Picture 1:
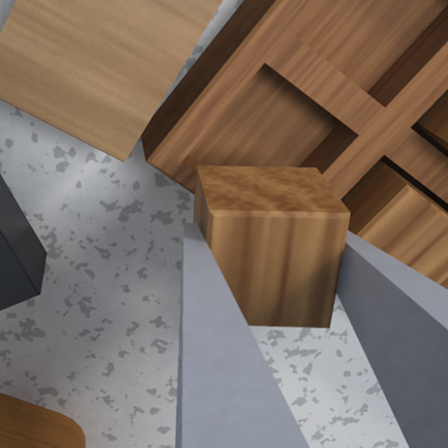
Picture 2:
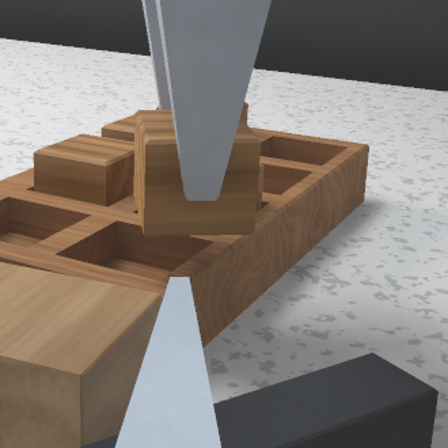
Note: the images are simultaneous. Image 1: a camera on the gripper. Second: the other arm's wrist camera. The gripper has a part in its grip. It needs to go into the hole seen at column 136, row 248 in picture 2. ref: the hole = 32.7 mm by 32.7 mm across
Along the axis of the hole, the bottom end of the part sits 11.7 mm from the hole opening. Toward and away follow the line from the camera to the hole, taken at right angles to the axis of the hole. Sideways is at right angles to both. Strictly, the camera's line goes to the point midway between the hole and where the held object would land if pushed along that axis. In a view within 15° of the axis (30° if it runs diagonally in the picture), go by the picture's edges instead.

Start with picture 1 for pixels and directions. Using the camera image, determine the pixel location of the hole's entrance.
(269, 148)

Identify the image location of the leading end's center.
(249, 217)

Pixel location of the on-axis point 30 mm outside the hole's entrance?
(306, 198)

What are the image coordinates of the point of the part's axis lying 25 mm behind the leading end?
(271, 271)

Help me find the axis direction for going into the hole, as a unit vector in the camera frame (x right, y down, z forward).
[0.00, -0.38, 0.92]

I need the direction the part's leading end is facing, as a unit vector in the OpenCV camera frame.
[0.05, -0.38, 0.93]

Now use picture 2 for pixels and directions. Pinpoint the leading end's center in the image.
(191, 215)

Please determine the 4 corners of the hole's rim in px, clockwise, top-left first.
(54, 254), (117, 220), (214, 241), (158, 280)

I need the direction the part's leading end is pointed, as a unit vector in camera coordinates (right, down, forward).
[-0.01, 0.94, 0.35]

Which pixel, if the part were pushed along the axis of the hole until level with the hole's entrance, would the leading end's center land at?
(189, 255)

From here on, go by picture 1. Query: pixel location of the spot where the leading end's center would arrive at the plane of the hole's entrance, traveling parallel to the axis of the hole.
(239, 197)

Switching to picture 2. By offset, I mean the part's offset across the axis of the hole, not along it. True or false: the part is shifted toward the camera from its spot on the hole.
True

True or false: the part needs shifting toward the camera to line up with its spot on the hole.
False

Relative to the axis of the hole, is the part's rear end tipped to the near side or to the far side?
near side

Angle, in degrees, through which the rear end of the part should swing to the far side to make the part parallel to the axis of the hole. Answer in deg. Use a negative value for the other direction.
3

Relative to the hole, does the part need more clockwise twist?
Yes.

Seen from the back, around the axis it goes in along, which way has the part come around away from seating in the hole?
Counterclockwise

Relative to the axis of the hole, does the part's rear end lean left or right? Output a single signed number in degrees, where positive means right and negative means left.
0

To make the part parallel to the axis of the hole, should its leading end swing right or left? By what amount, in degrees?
0 deg

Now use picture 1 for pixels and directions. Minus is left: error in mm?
-13 mm

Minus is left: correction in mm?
13 mm
